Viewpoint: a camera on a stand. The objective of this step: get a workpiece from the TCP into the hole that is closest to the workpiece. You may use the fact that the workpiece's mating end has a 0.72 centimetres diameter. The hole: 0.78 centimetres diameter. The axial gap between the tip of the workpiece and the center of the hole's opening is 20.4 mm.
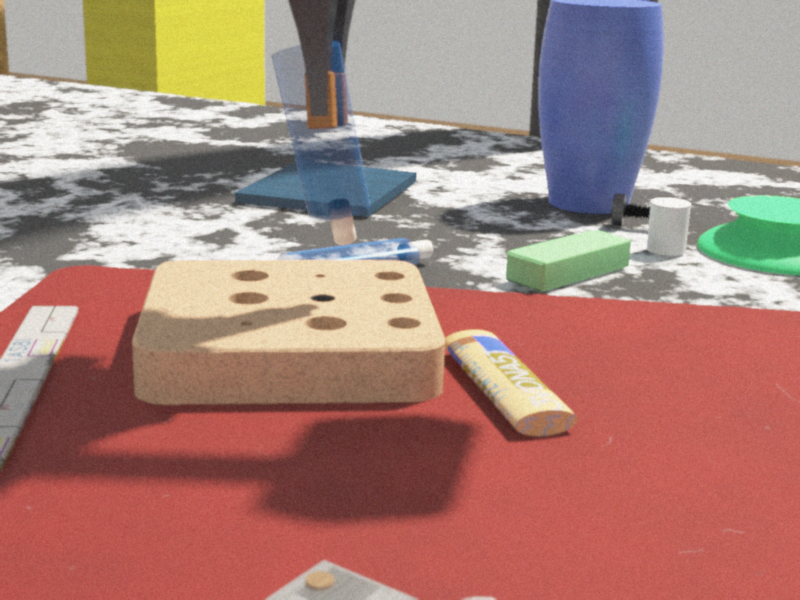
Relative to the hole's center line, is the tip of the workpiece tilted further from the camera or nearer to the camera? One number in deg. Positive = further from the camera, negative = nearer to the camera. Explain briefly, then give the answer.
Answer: If it were straight, the workpiece would be seen about 74° from end-on
It's seen about 62° from end-on
Its top leans 74 - 62 = 12° nearer to the camera, so its tip points further from the camera
So: +12
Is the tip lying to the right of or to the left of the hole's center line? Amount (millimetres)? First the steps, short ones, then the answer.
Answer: Tip at (345, 239), hole at (322, 298)
Gap along the axis ≈ 20.4 mm
Pushed straight in, it lands at (344, 299)
Its miss has a component of 21.7 px to the right
Scale that way ≈ 3.03 px/mm
Offset = 21.7 / 3.03 = 7.2 mm
So: Right, 7.2 mm
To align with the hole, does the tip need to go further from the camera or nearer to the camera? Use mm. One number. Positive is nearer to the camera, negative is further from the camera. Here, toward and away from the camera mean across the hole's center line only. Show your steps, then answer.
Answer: Tip at (345, 239), hole at (322, 298)
Gap along the axis ≈ 20.4 mm
Pushed straight in, it lands at (344, 299)
Its miss has a component of 0.6 px nearer to the camera
Scale that way ≈ 0.97 px/mm
Offset = 0.6 / 0.97 = 0.6 mm
So: -0.6
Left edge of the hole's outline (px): (311, 297)
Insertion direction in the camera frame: [-0.03, 0.95, 0.32]
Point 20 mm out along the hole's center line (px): (323, 239)
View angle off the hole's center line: 71 deg
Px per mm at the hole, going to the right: 3.0
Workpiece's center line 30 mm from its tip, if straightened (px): (347, 148)
